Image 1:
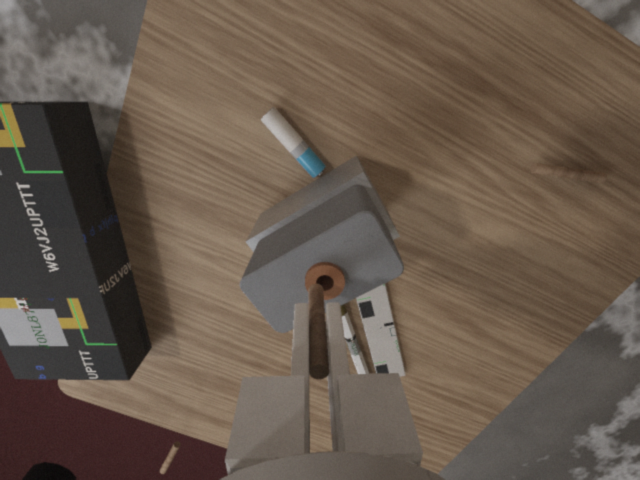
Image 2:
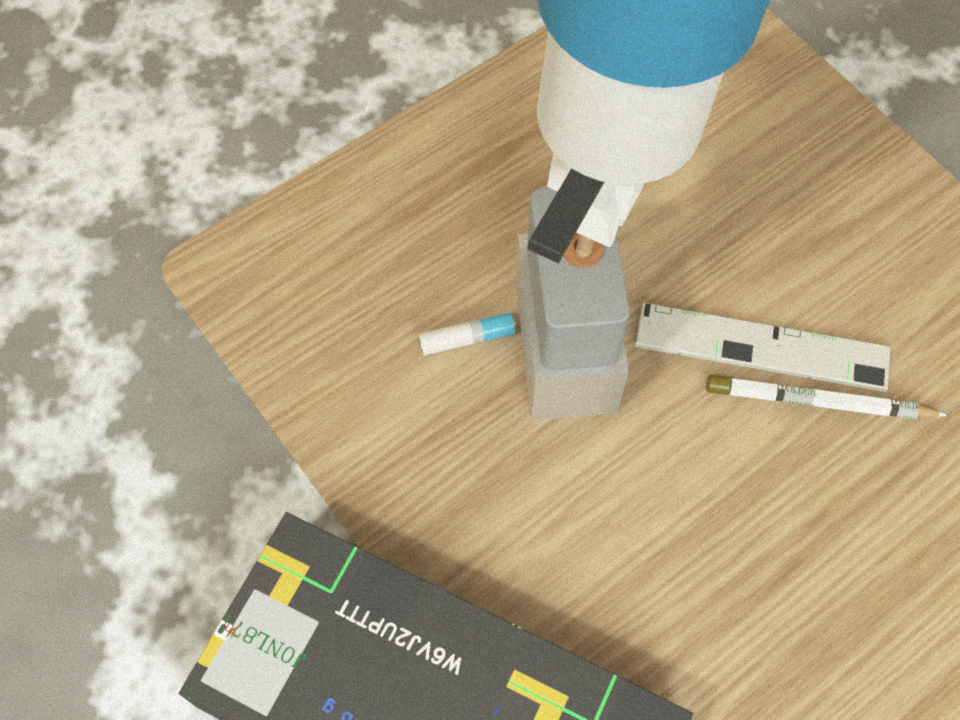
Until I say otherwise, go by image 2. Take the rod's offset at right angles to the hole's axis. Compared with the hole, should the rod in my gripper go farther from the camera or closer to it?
It should go farther from the camera.
